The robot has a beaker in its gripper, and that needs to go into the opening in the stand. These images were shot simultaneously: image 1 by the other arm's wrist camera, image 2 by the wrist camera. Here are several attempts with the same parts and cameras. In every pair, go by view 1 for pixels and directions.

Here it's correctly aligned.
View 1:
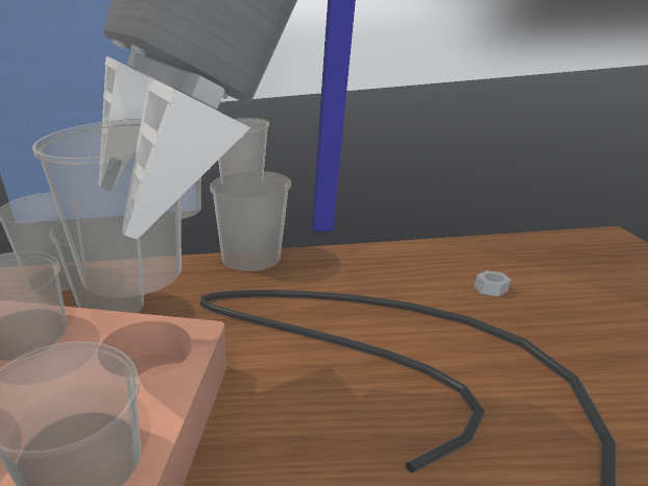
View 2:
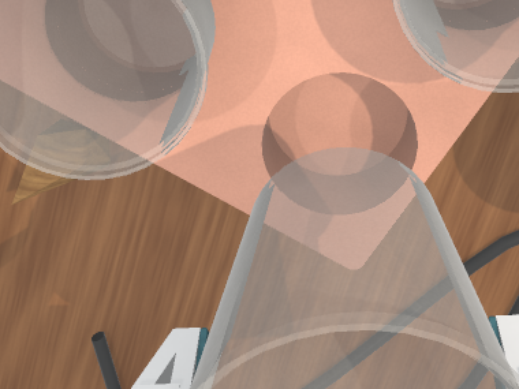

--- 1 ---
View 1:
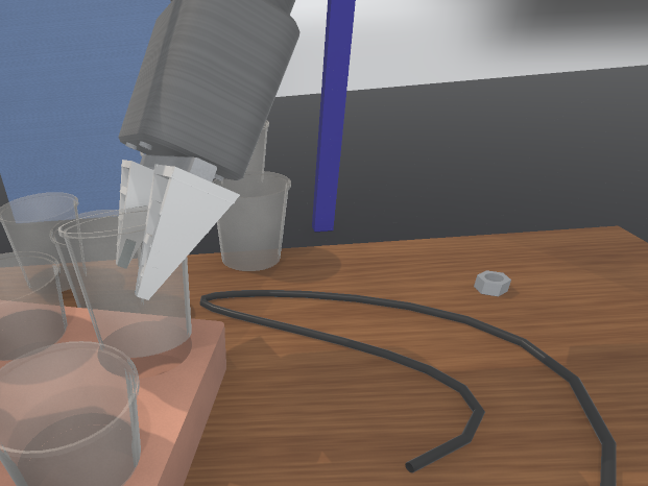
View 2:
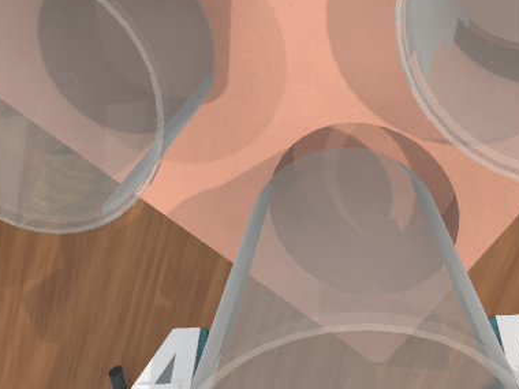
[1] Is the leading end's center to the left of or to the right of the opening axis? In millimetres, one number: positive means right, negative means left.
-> 1.4
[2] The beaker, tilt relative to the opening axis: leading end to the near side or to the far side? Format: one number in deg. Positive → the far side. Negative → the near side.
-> -12
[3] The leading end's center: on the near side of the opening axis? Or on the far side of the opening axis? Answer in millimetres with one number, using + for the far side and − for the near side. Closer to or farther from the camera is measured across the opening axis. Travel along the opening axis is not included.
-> -2.5
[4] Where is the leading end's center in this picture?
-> [146, 337]
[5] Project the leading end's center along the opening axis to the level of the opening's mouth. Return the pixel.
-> [148, 349]
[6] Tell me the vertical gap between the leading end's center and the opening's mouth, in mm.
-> 7.7 mm

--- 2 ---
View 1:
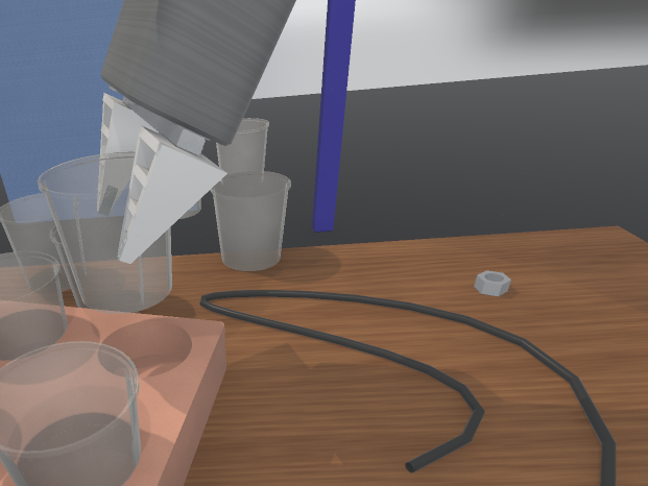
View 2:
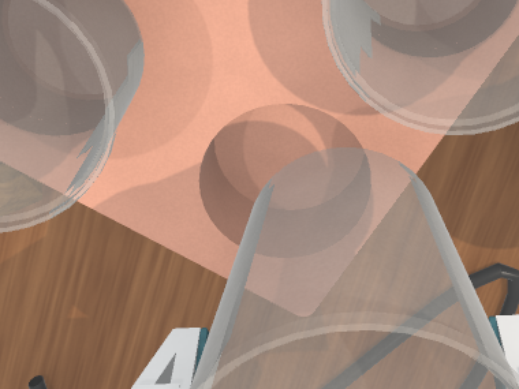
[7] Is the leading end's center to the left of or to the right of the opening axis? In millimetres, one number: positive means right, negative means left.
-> -3.6
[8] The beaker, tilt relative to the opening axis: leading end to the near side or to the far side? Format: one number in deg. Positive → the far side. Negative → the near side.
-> 0
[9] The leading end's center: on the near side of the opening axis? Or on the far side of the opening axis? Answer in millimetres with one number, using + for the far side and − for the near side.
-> 14.8
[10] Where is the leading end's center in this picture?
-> [127, 289]
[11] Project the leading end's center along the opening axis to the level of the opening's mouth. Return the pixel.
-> [134, 331]
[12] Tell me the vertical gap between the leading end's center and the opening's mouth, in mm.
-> 25.2 mm
